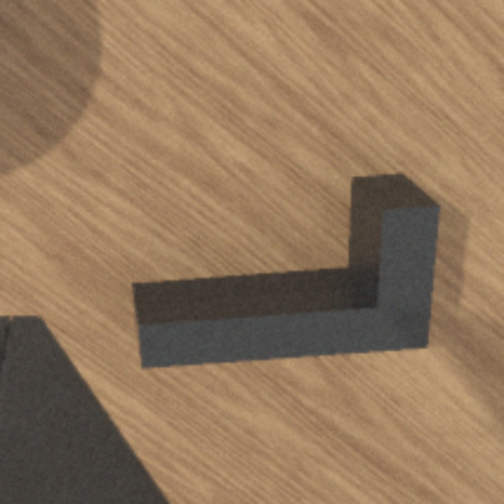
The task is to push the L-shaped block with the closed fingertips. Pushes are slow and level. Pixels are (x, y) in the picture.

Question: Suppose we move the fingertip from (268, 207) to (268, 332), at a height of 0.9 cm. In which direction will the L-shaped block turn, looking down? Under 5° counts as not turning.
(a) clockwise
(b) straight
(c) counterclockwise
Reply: c
